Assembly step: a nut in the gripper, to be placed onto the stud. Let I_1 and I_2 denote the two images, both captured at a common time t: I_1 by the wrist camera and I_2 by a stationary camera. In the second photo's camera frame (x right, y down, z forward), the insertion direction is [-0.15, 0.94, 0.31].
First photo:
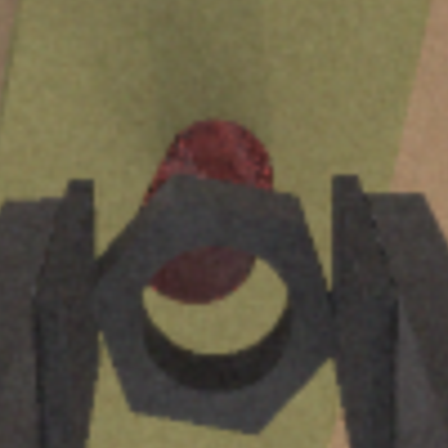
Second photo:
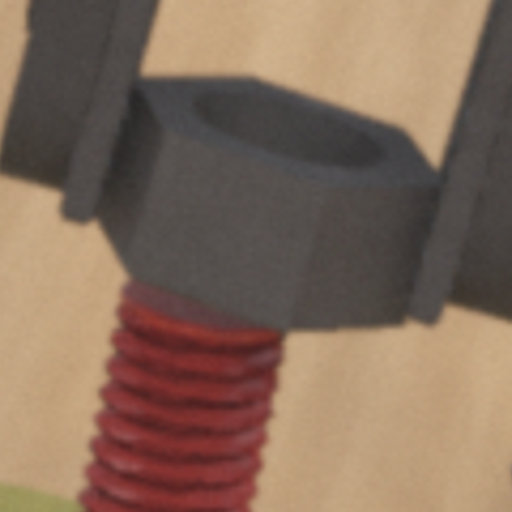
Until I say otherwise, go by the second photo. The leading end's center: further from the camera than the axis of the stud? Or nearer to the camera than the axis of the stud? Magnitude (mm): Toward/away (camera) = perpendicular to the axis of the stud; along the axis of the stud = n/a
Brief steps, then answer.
The second photo: leading end at (245, 273), stud at (206, 299)
The first photo: leading end at (215, 284), stud at (193, 245)
Let g be the gap along the axis, d the offset away from the second photo's camera, and s the offset to the right in the second photo
s ≈ 1.8 mm
In the second photo it looks 1.8 mm out along the axis: 0.95 g + 0.3 d = 1.8
In the first photo it looks 2.2 mm out along the axis: 0.29 g - 0.9 d - 0.33 s = 2.2
Solving: g = 2.6 mm, d = -2.3 mm
So: nearer, 2.3 mm
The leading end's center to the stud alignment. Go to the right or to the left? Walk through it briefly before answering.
Leading end at (245, 273), stud at (206, 299)
Gap along the axis ≈ 2.6 mm
Pushed straight on, it lands at (236, 318)
Its miss has a component of 32.9 px to the right
Scale that way ≈ 18.34 px/mm
Offset = 32.9 / 18.34 = 1.8 mm
So: left
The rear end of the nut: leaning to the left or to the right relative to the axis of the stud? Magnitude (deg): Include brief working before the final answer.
Leading end at (245, 273)
10 mm back along its center line: (295, 103)
If it were straight, that would be at (280, 99)
The difference has a component of 16.1 px to the right
At about 18.7 px/mm, that's 16.1 / 18.7 = 0.9 mm
Its rear end leans asin(0.9 / 10) = 5° that way, so its leading end points to the left
So: right, 5°
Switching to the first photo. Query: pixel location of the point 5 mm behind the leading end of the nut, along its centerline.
(215, 305)
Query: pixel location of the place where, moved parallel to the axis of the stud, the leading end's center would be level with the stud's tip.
(217, 274)
